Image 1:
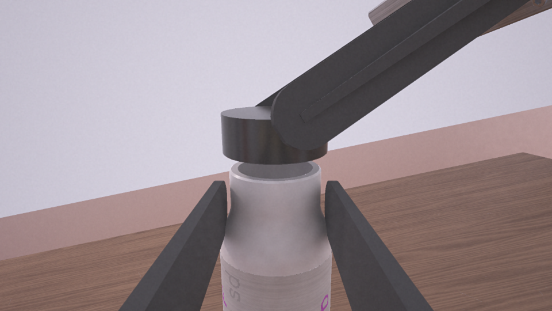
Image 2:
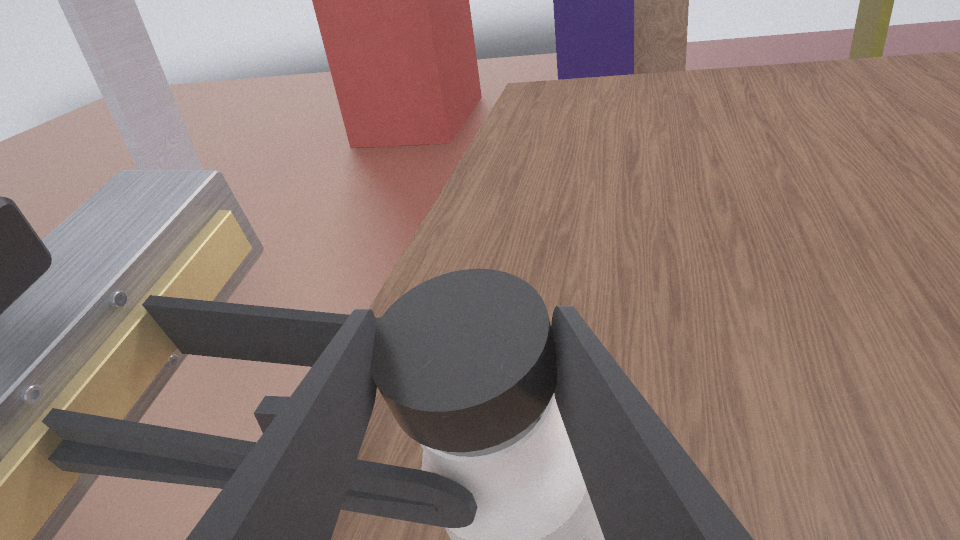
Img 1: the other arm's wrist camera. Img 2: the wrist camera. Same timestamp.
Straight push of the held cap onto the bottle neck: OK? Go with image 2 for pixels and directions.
Yes. It's lined up and straight, so guide it straight on.
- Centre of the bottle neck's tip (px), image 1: [275, 166]
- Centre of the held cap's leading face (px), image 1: [275, 150]
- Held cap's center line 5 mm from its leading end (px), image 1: [274, 136]
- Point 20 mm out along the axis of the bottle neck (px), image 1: [274, 111]
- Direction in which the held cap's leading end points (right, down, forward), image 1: [0.01, 0.97, 0.25]
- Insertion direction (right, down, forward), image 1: [0.01, 0.97, 0.25]
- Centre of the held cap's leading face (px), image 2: [472, 375]
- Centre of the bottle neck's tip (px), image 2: [479, 391]
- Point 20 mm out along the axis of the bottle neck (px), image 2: [456, 332]
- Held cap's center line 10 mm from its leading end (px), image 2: [461, 345]
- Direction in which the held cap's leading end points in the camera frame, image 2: [0.23, 0.73, 0.65]
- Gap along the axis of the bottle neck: 6.1 mm
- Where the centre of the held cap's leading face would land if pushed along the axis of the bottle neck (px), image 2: [479, 391]
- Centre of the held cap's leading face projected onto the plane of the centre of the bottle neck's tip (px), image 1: [275, 166]

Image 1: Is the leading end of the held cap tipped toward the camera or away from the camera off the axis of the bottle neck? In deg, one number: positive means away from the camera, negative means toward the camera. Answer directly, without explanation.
0
